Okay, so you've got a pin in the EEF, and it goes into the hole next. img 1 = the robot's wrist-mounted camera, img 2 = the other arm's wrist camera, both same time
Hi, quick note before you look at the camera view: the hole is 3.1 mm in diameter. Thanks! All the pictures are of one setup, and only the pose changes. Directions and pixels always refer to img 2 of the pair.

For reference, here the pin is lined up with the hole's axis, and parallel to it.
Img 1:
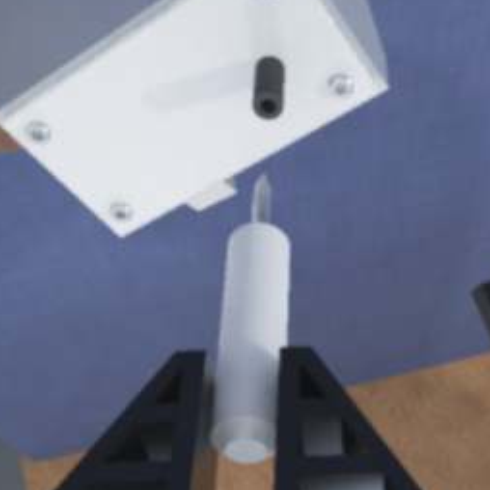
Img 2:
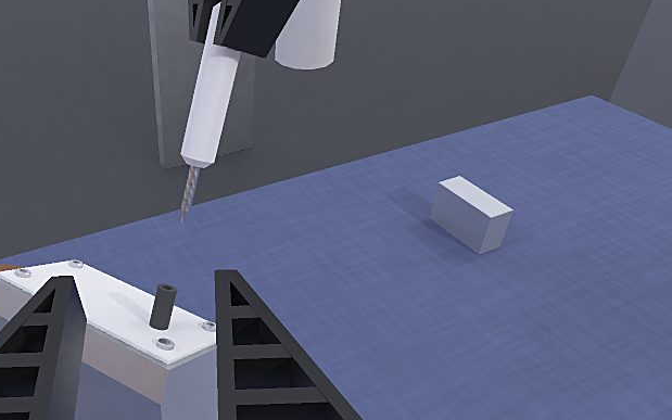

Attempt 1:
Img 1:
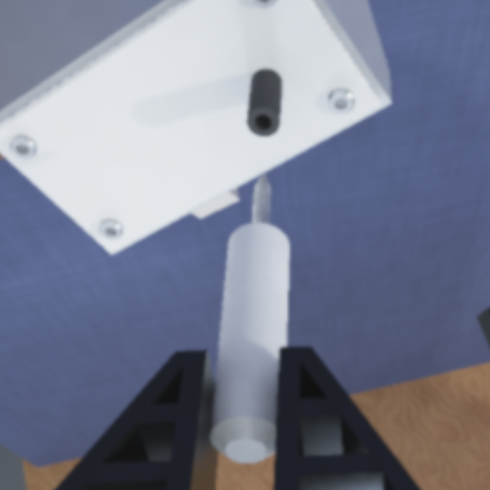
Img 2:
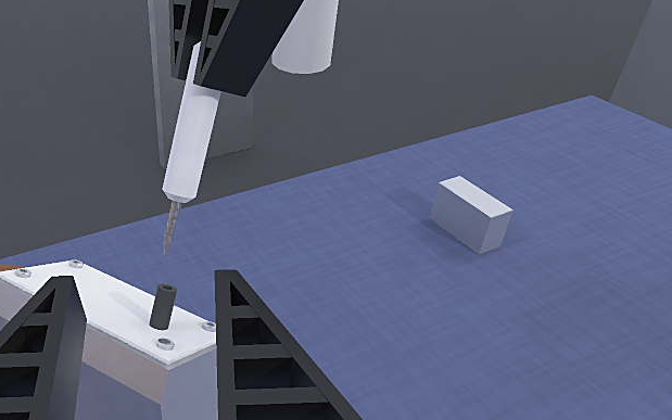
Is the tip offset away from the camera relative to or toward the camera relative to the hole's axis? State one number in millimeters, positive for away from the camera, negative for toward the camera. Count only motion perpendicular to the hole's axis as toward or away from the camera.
-2
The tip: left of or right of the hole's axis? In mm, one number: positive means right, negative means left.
-3
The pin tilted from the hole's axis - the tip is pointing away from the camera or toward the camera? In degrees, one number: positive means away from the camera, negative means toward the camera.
1
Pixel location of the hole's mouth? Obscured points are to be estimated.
[167, 287]
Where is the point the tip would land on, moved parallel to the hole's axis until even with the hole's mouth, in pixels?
[157, 287]
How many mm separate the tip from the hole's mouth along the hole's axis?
10 mm

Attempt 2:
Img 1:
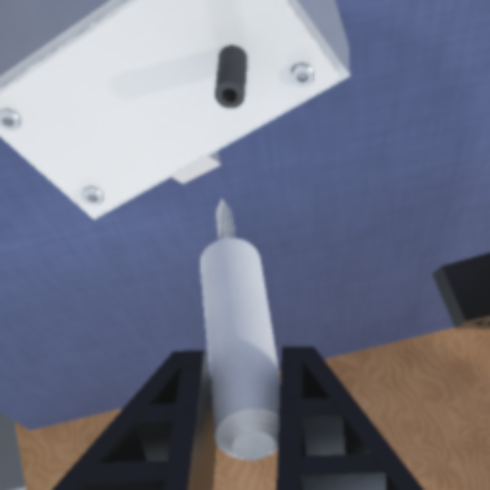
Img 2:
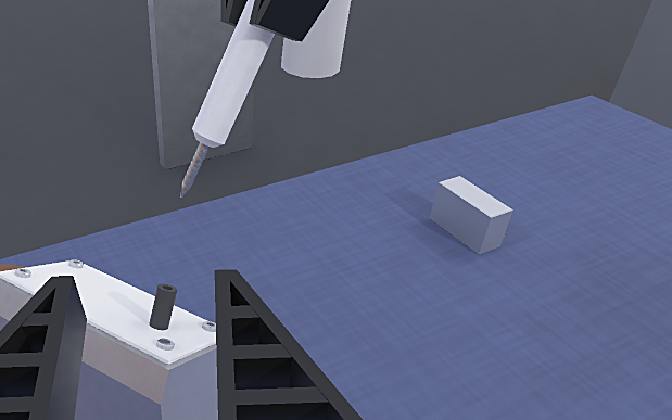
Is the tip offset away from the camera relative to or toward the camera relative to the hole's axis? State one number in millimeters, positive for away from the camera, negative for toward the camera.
-1
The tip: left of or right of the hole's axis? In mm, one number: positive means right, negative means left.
-2
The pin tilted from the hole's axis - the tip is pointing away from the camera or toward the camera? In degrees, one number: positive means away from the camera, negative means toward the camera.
4
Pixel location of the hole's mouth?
[167, 287]
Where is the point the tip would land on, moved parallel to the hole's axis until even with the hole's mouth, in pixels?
[160, 287]
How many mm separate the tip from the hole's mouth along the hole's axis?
27 mm

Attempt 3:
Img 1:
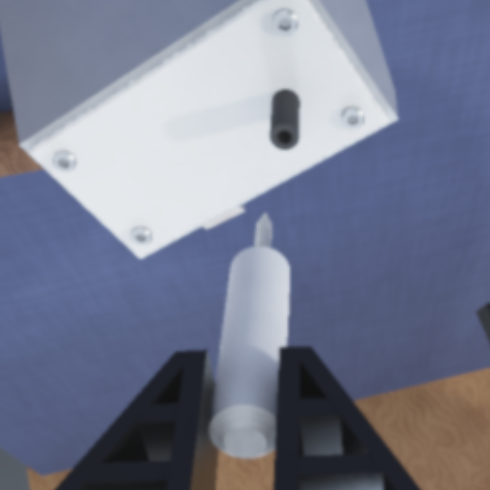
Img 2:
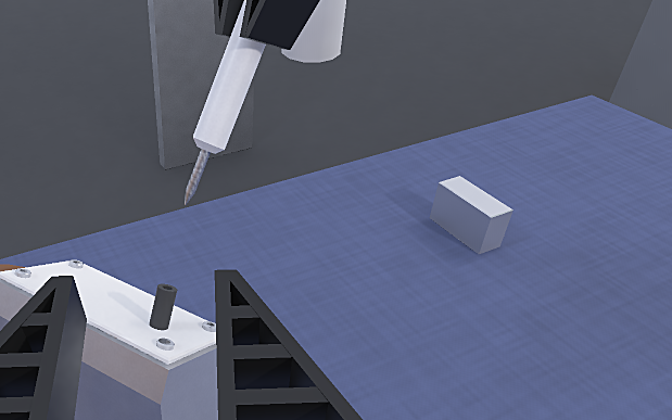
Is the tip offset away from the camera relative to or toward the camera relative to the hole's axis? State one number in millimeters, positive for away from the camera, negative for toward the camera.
3
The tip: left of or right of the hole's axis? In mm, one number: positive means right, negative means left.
0
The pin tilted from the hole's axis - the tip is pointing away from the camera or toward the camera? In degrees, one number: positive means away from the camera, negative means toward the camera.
-4
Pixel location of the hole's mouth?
[167, 287]
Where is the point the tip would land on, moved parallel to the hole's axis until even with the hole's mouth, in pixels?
[166, 284]
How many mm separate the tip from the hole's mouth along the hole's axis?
24 mm

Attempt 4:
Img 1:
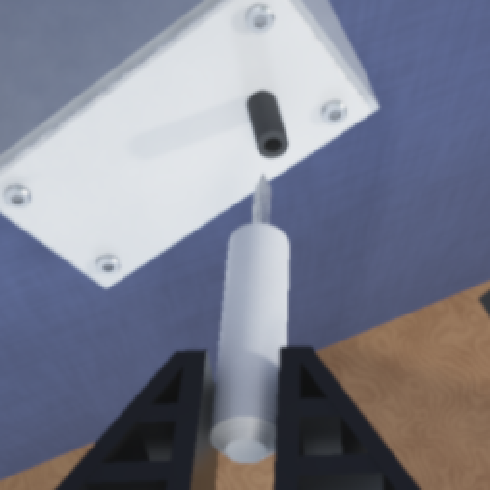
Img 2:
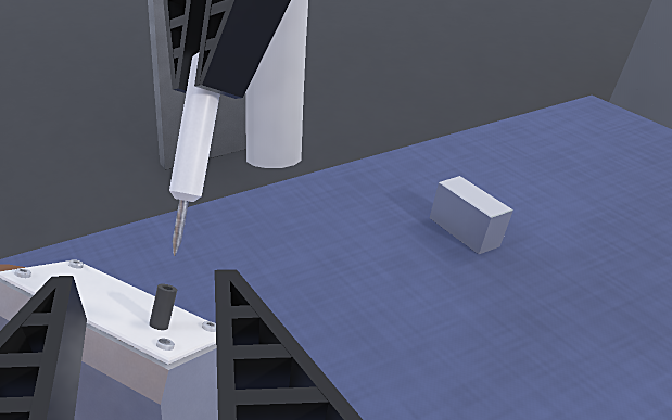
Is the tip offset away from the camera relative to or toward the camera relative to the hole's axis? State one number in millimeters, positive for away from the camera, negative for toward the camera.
3
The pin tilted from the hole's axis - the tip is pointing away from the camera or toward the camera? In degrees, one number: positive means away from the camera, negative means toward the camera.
-11
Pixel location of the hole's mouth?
[167, 287]
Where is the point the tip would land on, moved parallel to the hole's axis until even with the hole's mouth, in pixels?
[167, 284]
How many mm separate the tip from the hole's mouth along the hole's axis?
9 mm

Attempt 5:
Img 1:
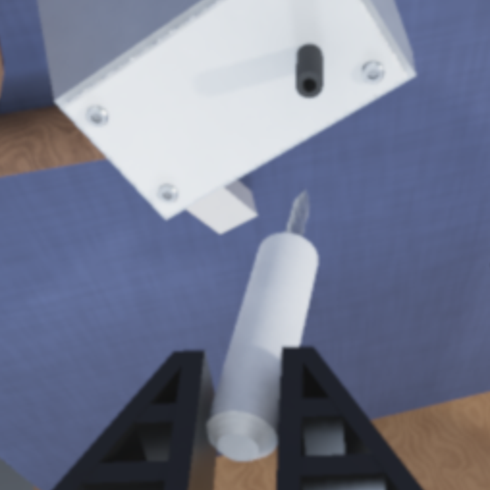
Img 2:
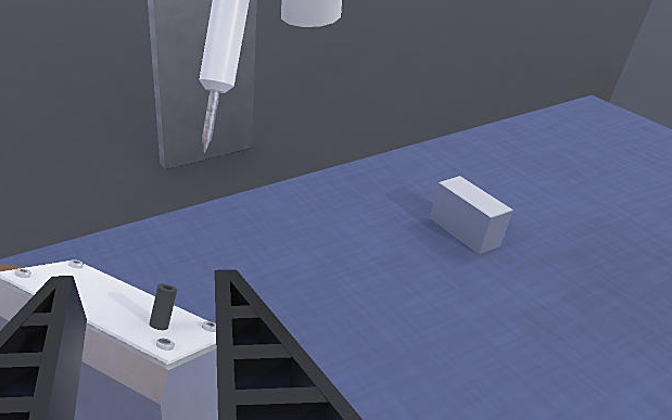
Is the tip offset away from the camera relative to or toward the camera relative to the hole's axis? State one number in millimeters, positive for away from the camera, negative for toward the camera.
1
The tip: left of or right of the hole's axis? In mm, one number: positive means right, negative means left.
2
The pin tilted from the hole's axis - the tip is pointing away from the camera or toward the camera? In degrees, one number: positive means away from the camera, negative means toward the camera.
-7
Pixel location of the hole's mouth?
[167, 287]
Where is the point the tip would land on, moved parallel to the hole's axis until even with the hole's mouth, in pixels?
[172, 287]
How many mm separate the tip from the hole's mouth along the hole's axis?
40 mm
